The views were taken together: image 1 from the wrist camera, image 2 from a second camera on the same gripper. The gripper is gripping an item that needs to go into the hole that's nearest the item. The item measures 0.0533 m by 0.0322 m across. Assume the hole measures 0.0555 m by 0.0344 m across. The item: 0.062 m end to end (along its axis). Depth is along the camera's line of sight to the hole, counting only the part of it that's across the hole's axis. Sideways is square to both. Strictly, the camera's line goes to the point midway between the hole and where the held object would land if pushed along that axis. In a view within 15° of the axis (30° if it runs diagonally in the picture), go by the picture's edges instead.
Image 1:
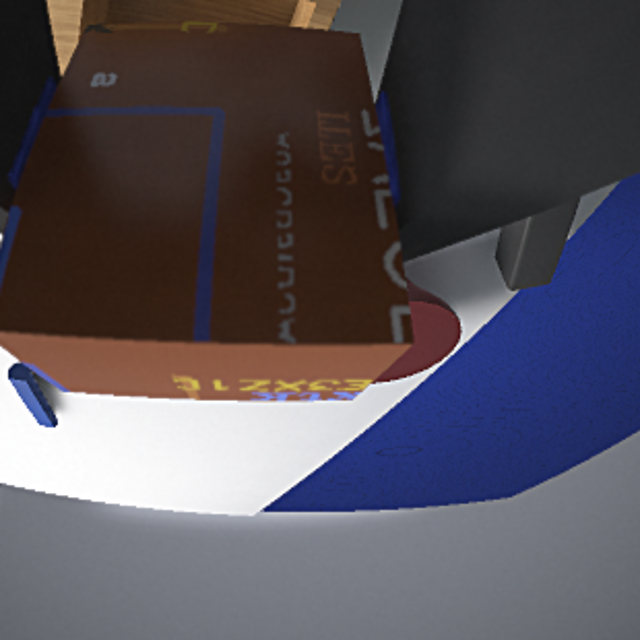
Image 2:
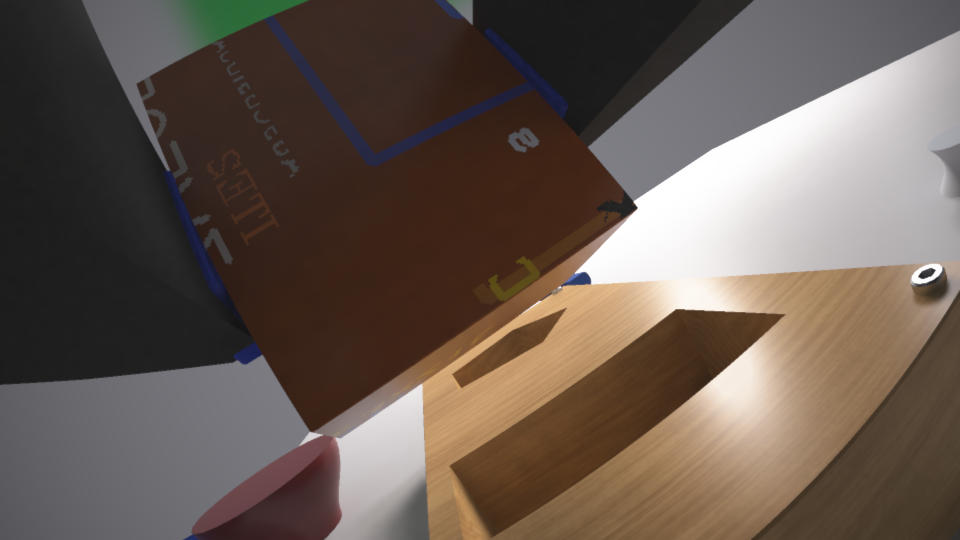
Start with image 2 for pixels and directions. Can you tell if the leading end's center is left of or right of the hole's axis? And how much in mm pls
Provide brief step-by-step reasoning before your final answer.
Leading end at [475, 337], hole at [600, 405]
Gap along the axis ≈ 20.6 mm
Pushed straight in, it lands at [544, 442]
Its miss has a component of 67.1 px left
Scale that way ≈ 6.23 px/mm
Offset = 67.1 / 6.23 = 10.8 mm
So: 10.8 mm left

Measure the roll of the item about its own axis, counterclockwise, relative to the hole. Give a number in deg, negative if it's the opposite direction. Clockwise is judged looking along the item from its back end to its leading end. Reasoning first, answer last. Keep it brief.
Across its leading end, its midline runs from [328, 436] to [597, 250]
Matched to the hole, that would run from [336, 435] to [608, 238]
So it's rolled about 13° counterclockwise
So: +13

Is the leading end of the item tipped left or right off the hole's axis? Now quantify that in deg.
5° right

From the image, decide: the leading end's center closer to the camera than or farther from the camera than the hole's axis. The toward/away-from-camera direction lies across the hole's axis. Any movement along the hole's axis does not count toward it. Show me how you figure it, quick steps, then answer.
Image 2: leading end at [475, 337], hole at [600, 405]
Image 1: leading end at [220, 84], hole at [186, 36]
Let g be the gap along the axis, d the offset away from image 2's camera, and s the offset to the right in image 2
s ≈ -10.8 mm
In image 2 it looks 18.5 mm out along the axis: 0.93 g + 0.37 d + 0.03 s = 18.5
In image 1 it looks 7.1 mm out along the axis: 0.39 g + 0.92 d + 0.02 s = 7.1
Solving: g = 20.5 mm, d = -0.8 mm
So: Closer

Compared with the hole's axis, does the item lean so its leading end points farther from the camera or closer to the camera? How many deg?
12° closer

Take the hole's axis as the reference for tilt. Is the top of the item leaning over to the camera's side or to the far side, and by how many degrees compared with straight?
To the far side, 12 degrees.
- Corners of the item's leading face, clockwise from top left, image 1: [87, 24], [359, 32], [331, 141], [113, 134]
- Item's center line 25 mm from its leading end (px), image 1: [210, 174]
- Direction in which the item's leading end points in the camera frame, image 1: [-0.04, -0.88, 0.47]
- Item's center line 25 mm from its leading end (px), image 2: [385, 212]
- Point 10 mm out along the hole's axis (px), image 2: [569, 355]
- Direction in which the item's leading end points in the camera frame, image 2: [0.59, 0.79, -0.18]
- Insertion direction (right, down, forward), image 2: [0.53, 0.85, 0.03]
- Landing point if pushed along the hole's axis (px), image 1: [227, 48]
